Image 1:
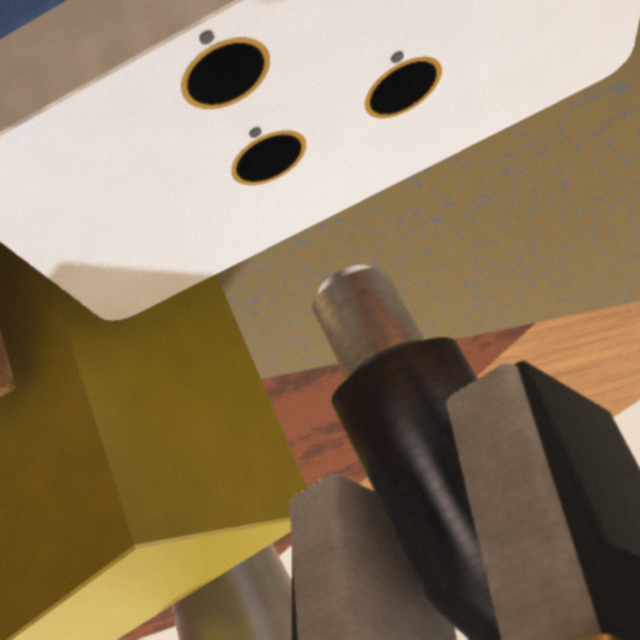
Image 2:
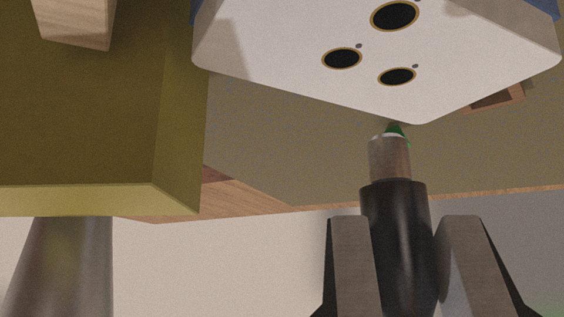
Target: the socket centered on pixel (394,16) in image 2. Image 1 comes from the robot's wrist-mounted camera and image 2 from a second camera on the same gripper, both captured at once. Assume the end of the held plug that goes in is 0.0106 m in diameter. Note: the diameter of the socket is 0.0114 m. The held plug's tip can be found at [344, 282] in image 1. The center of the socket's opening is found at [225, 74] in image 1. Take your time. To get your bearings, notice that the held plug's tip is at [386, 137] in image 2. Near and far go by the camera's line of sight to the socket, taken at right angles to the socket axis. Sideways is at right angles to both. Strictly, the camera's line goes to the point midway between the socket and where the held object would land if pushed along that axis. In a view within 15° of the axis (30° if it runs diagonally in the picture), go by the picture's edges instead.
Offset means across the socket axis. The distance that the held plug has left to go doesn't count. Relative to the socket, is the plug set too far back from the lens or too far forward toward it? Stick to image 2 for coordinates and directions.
Too far back from the lens, 7.2 mm.
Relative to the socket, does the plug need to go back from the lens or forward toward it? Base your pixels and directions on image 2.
Forward toward the lens, 7.2 mm.
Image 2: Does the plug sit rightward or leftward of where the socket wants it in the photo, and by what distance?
Leftward, 4.9 mm
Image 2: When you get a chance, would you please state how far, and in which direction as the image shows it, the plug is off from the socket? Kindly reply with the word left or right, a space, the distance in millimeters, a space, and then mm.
left 4.9 mm
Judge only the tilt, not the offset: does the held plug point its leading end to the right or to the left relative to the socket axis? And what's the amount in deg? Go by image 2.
Left, 1°
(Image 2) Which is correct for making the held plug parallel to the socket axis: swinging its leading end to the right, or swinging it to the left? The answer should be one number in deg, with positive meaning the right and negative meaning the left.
1
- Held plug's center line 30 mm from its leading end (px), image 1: [459, 496]
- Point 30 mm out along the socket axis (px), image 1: [312, 249]
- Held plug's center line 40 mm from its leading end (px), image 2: [403, 296]
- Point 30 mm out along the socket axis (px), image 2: [404, 117]
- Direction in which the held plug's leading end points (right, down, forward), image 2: [-0.02, -0.95, 0.32]
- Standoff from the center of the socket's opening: 32.1 mm
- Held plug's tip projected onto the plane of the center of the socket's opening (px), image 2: [377, 35]
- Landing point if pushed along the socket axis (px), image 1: [253, 102]
